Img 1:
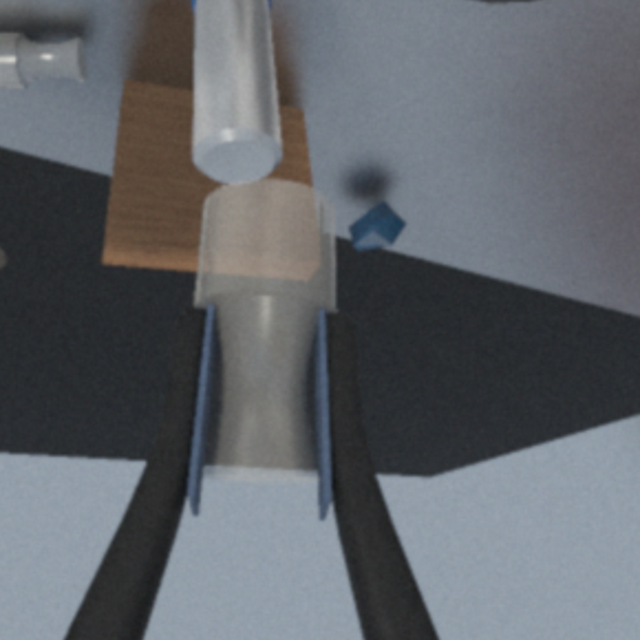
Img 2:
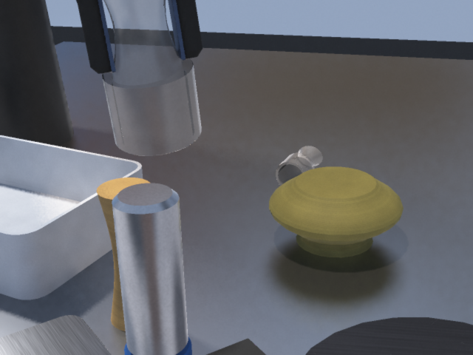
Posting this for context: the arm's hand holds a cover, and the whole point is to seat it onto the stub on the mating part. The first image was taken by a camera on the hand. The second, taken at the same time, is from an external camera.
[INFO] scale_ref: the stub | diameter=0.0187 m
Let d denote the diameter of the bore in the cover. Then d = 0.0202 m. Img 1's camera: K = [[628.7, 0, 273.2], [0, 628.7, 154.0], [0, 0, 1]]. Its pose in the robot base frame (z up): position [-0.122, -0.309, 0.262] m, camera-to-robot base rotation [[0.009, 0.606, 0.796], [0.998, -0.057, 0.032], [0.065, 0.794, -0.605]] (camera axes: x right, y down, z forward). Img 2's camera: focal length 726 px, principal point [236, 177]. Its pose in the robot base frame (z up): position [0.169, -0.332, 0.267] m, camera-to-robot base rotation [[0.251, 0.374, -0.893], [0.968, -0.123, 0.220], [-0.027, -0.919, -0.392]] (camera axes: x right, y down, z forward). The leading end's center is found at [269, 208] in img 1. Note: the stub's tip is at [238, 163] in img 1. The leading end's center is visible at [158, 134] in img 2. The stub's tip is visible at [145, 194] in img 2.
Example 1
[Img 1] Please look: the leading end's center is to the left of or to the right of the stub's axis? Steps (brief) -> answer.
Leading end at [269, 208], stub at [238, 163]
Gap along the axis ≈ 15.0 mm
Pushed straight on, it lands at [264, 145]
Its miss has a component of 27.4 px to the right
Scale that way ≈ 4.87 px/mm
Offset = 27.4 / 4.87 = 5.6 mm
Answer: right
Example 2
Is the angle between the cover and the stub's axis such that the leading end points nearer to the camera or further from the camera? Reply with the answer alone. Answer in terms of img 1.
nearer
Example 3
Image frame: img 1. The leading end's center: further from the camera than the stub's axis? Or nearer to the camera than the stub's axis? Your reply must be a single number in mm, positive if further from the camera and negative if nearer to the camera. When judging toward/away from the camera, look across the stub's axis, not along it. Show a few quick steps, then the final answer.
Img 1: leading end at [269, 208], stub at [238, 163]
Img 2: leading end at [158, 134], stub at [145, 194]
Let g be the gap along the axis, d the offset away from img 1's camera, and s the offset to the right in img 1
s ≈ 5.6 mm
In img 1 it looks 8.7 mm out along the axis: 0.8 g + 0.6 d - 0.02 s = 8.7
In img 2 it looks 16.1 mm out along the axis: 0.91 g - 0.4 d + 0.04 s = 16.1
Solving: g = 15.1 mm, d = -5.4 mm
Answer: -5.4
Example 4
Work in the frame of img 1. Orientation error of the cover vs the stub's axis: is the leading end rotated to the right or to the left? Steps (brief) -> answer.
Leading end at [269, 208]
30 mm back along its center line: [262, 374]
If it were straight, that would be at [280, 368]
The difference has a component of 17.6 px to the left
At about 6.21 px/mm, that's 17.6 / 6.21 = 2.8 mm
Its back end leans asin(2.8 / 30) = 5° that way, so its leading end points to the right
Answer: right
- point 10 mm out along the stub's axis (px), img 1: [239, 203]
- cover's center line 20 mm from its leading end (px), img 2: [147, 68]
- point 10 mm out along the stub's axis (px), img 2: [142, 160]
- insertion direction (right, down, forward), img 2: [0.03, 0.92, 0.39]
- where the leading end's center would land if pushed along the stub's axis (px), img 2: [162, 184]
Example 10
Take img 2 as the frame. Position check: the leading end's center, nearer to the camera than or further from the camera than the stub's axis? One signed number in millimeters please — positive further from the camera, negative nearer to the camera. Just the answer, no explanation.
+6.0
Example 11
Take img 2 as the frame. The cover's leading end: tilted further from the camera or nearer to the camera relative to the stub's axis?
further
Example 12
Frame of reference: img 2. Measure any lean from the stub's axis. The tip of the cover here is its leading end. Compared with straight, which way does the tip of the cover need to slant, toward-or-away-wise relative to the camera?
Toward the camera
